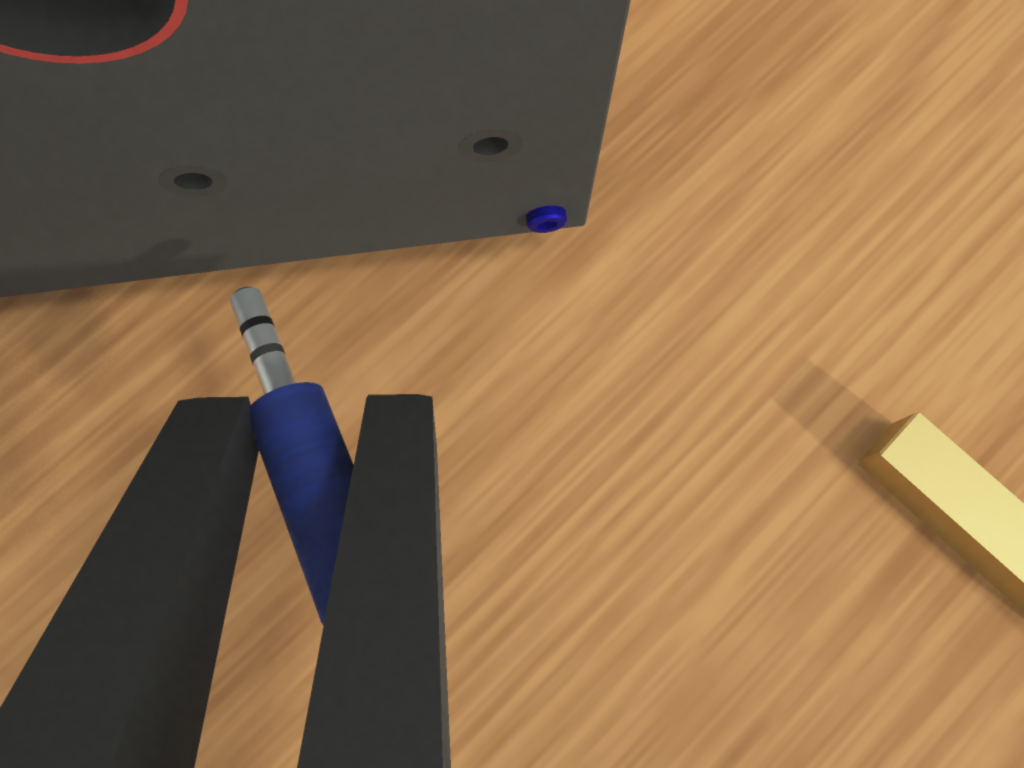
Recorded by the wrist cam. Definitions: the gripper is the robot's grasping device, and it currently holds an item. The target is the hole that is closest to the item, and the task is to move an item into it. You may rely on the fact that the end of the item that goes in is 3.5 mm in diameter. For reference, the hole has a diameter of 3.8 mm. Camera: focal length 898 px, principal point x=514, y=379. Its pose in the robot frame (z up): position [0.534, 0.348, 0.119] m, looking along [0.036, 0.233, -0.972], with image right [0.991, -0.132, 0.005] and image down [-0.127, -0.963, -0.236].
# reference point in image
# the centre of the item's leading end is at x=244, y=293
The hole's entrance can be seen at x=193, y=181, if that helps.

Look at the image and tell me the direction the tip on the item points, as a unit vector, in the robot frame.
[-0.29, 0.95, -0.14]
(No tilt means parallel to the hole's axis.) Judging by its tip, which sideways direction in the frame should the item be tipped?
Right
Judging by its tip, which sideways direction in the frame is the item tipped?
Left
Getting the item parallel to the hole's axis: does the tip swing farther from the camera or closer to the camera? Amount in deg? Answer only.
Closer, 13 deg
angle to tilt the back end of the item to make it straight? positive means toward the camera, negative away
-13°
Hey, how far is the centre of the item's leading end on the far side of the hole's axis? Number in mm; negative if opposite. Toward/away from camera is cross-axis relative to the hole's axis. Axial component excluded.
7
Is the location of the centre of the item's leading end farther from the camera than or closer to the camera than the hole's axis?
Farther
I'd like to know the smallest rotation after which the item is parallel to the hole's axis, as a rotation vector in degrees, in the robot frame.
[8, 0, -17]
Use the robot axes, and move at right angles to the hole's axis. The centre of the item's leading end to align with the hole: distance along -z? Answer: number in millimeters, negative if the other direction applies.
-8
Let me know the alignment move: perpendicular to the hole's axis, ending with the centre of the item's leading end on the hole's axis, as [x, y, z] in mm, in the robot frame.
[-2.3, 0.0, 7.9]
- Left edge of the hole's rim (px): x=173, y=181
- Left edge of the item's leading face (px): x=232, y=295
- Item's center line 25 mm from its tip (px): x=321, y=498
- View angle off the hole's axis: 63 deg
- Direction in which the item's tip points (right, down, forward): [-0.41, -0.84, 0.35]
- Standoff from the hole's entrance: 10 mm
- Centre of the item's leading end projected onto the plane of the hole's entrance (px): x=238, y=210
